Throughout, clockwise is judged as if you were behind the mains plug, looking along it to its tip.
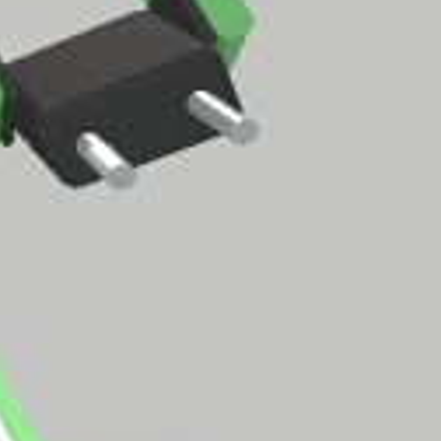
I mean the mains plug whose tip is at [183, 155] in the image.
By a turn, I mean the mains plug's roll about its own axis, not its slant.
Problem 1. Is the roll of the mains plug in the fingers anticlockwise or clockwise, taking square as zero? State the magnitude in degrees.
clockwise, 6°
